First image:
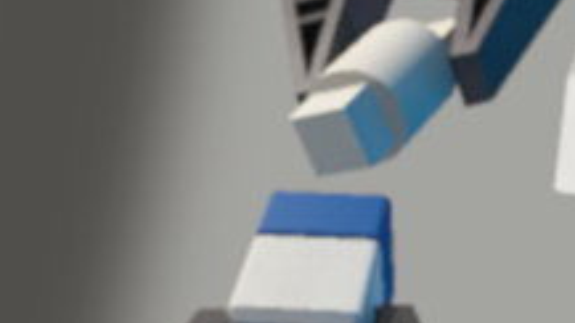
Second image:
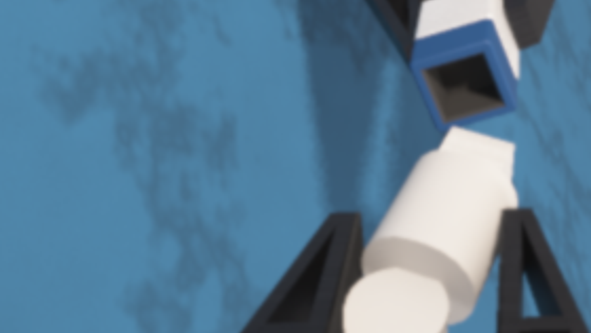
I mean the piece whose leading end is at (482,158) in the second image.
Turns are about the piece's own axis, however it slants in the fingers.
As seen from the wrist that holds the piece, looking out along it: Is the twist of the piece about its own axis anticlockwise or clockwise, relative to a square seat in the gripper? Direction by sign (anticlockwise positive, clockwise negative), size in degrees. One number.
-6.0
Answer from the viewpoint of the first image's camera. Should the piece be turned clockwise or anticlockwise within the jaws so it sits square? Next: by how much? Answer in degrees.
clockwise, 6.0°
